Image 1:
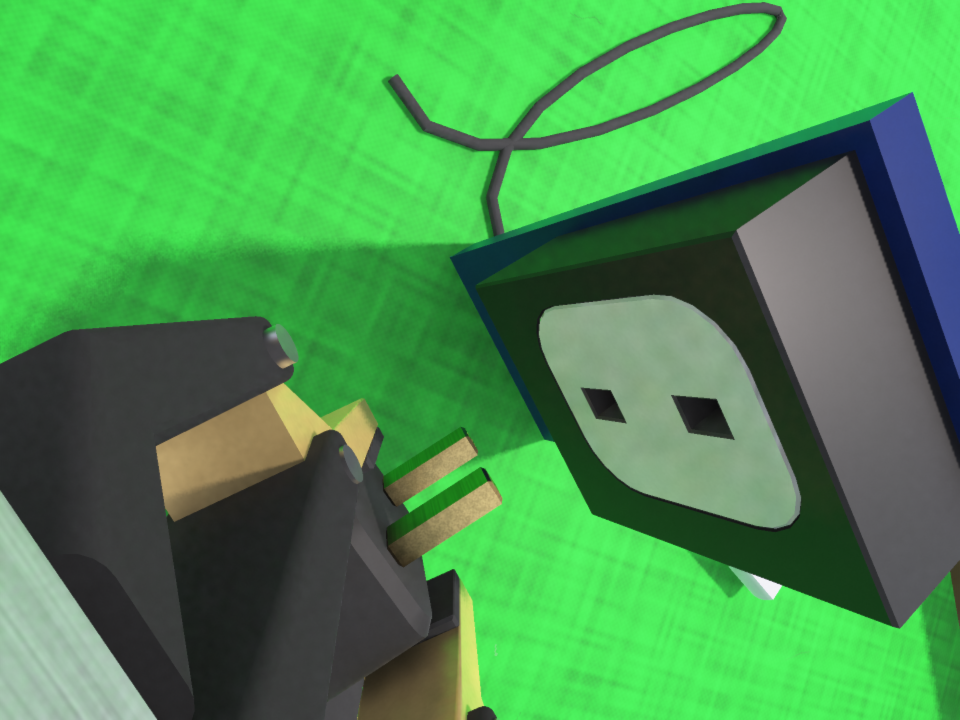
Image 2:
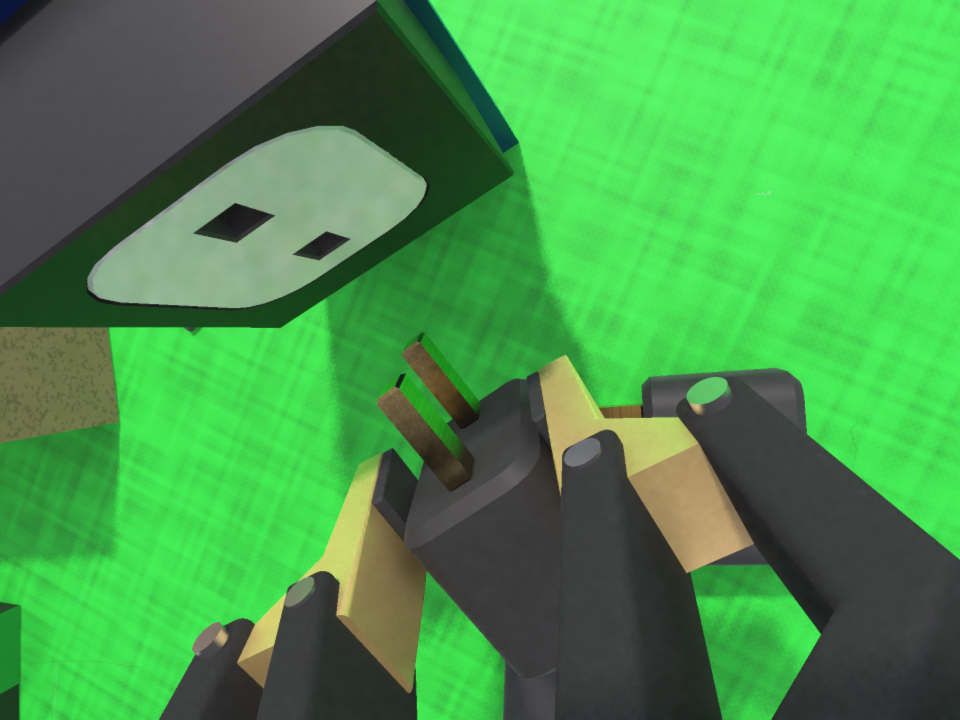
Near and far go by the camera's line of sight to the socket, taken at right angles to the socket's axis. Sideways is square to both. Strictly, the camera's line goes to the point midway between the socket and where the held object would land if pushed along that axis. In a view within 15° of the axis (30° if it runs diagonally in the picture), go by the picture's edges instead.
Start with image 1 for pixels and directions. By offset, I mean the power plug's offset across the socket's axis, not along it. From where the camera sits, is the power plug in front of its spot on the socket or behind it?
behind
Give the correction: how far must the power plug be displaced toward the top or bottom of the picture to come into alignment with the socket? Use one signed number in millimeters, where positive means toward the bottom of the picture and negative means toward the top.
+9.0 mm
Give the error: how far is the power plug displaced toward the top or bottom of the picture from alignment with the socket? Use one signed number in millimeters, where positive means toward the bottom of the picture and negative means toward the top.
-9.0 mm
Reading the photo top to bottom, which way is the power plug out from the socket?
Toward the top
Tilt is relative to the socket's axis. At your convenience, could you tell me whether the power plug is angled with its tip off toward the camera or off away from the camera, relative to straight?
Toward
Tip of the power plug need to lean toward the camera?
No
